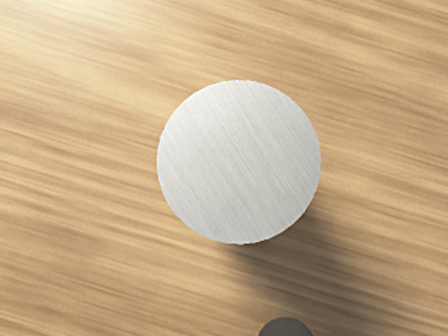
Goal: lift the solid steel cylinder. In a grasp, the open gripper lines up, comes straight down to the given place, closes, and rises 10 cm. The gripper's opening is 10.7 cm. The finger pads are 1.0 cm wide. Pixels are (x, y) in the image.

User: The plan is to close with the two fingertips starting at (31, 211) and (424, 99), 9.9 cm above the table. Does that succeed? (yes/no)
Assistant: no
